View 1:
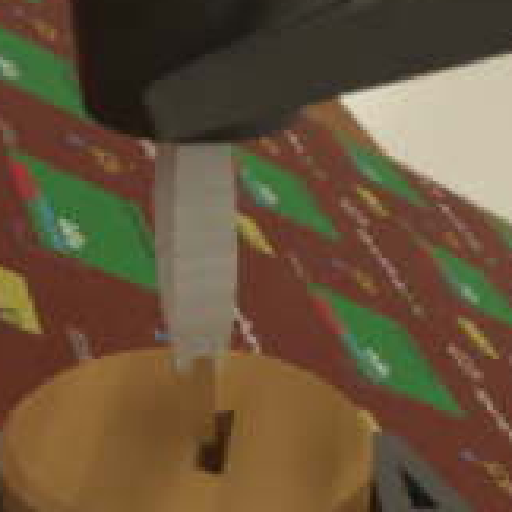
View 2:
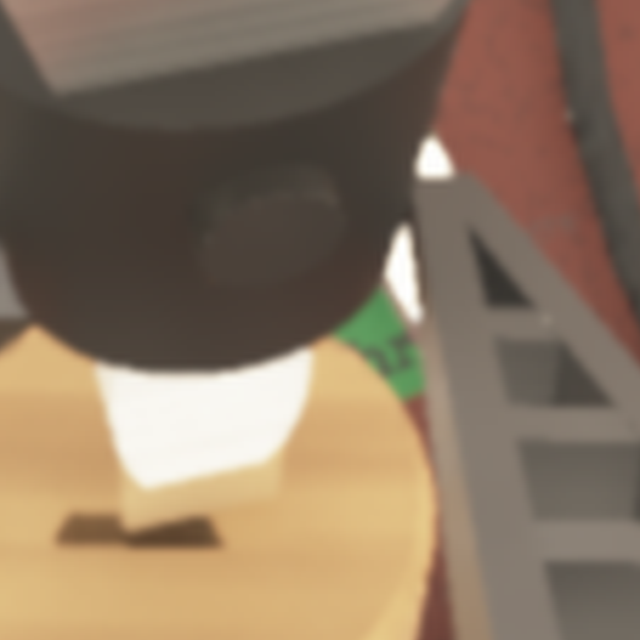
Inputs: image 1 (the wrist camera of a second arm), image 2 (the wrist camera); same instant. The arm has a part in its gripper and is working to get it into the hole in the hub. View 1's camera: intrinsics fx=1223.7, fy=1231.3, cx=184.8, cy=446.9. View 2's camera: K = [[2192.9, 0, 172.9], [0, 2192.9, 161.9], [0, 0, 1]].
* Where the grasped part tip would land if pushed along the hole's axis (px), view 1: [194, 418]
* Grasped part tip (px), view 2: [197, 500]
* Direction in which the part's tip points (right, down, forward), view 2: [0.00, 0.62, 0.78]
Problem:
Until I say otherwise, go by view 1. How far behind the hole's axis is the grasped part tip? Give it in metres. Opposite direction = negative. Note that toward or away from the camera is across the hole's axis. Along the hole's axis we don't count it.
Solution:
0.0051
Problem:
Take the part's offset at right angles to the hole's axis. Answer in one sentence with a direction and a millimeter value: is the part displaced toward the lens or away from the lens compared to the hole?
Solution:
It is displaced 5.1 mm away from the lens.
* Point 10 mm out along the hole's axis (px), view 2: [137, 468]
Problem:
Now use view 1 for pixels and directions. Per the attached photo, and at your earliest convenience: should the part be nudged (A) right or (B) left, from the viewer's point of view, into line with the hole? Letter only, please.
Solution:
A
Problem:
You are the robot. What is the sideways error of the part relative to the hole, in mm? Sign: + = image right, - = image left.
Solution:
-2.3 mm
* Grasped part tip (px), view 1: [194, 417]
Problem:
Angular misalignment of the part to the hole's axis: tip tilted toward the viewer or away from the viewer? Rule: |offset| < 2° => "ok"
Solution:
ok
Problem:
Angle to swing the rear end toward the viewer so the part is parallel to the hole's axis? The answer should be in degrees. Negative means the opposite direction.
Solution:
0
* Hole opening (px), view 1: [214, 440]
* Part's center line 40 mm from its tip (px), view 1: [193, 68]
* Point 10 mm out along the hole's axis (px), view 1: [214, 362]
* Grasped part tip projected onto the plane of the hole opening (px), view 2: [197, 501]
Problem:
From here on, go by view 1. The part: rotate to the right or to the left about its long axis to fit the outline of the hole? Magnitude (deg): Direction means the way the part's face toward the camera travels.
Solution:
Left, 16°
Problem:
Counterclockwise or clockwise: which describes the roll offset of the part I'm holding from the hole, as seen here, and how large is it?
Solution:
Counterclockwise, 16°.
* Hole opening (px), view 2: [139, 530]
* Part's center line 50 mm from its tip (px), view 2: [205, 120]
